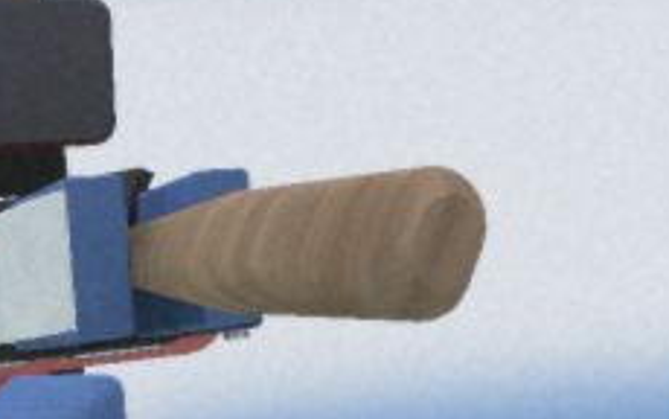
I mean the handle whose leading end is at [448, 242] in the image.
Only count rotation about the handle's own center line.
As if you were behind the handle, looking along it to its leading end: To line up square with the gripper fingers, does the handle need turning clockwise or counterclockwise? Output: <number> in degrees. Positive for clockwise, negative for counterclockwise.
27

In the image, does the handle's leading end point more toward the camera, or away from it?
Toward

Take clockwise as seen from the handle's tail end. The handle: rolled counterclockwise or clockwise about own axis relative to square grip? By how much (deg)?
Counterclockwise, 27 deg

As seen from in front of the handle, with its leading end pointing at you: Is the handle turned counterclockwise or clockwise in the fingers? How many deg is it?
Clockwise, 27 deg
